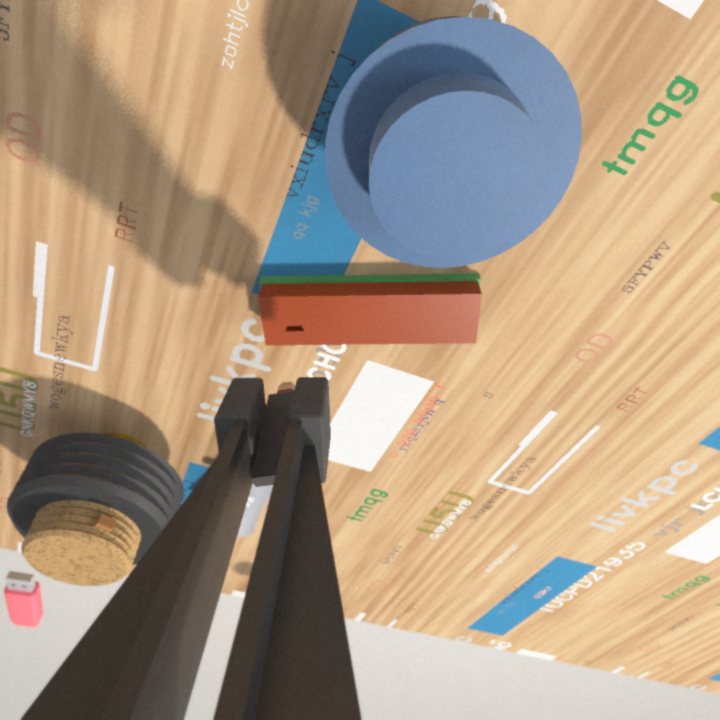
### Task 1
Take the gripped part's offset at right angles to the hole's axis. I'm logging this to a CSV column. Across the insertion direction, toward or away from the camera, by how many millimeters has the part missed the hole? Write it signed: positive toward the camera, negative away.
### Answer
-3.6

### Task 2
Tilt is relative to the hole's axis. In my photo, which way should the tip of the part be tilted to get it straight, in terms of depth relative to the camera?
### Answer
Away from the camera

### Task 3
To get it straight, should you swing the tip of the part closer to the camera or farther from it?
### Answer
farther

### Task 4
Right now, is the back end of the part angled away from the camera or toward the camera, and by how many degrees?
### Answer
Away from the camera, 2.4 degrees

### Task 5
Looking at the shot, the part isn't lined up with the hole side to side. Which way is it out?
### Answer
Right

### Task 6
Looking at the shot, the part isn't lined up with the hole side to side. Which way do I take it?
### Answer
Left

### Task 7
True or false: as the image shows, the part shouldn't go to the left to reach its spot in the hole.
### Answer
False

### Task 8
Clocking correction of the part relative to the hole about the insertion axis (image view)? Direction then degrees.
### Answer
CW 11.3 deg

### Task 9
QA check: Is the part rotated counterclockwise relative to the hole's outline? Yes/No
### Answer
Yes
